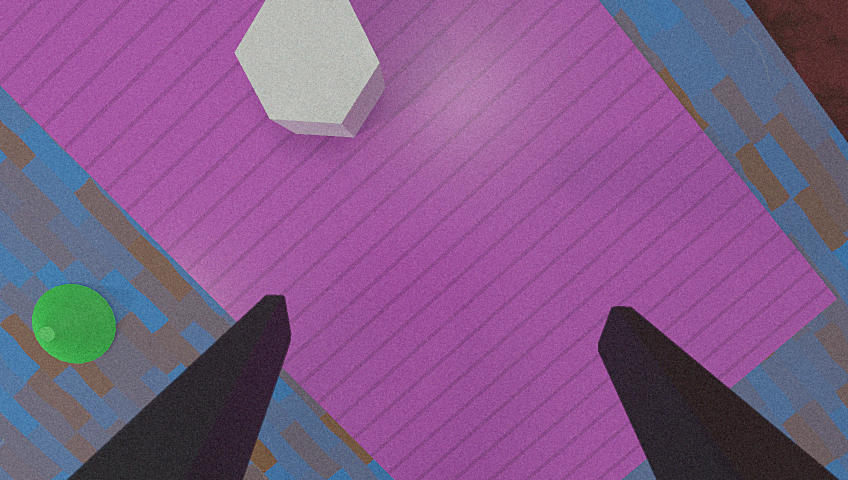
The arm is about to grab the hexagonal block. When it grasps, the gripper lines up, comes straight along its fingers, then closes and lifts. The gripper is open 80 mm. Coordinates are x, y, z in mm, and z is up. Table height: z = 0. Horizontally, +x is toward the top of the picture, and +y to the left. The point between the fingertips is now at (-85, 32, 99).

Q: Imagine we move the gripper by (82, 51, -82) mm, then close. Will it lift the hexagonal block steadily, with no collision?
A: Yes.

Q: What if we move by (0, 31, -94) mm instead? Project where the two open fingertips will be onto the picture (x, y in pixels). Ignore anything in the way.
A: (284, 259) and (450, 265)

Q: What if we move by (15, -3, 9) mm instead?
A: (285, 261) and (637, 273)
